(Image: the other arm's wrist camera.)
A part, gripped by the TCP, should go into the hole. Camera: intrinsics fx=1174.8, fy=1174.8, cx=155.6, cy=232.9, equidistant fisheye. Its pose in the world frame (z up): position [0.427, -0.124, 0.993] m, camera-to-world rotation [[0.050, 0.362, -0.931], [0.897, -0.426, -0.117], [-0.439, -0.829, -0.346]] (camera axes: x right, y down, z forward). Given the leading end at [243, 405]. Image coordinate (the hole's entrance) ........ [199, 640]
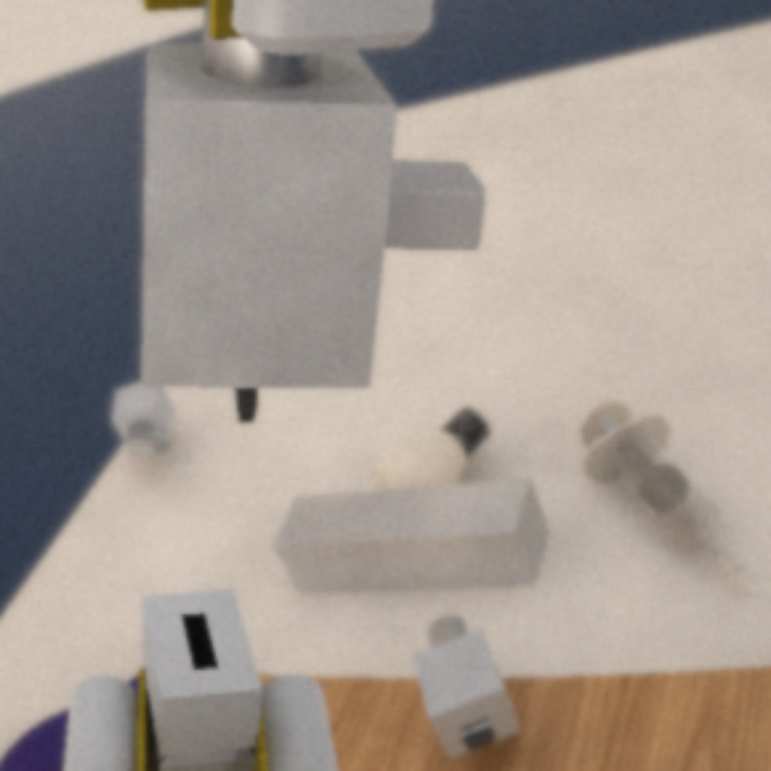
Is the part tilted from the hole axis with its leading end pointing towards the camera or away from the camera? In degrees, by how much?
0°
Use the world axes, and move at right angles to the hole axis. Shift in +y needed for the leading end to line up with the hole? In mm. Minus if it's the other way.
-2.8
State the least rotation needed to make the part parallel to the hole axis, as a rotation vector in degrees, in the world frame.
[0, 0, 0]
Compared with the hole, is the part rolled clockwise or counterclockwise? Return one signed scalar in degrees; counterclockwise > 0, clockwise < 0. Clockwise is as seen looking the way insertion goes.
-7
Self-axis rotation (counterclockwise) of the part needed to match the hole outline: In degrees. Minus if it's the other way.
7
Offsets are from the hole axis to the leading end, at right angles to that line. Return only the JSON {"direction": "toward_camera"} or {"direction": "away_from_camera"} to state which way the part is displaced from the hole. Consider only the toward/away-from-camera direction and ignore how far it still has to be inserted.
{"direction": "away_from_camera"}
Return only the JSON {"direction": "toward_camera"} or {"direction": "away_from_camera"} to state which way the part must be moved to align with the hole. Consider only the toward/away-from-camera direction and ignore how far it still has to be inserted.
{"direction": "toward_camera"}
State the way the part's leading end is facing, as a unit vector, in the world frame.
[0.00, -0.46, -0.89]
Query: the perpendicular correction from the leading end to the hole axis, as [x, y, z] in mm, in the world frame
[0.4, -2.8, 1.4]
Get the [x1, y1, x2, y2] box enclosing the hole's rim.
[181, 612, 218, 670]
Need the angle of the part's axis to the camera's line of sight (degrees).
60°
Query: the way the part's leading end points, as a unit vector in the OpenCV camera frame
[-0.02, 0.93, 0.37]
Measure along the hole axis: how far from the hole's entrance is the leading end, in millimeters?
27.1 mm
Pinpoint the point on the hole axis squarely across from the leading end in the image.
[208, 408]
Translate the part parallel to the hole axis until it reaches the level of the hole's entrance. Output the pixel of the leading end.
[230, 637]
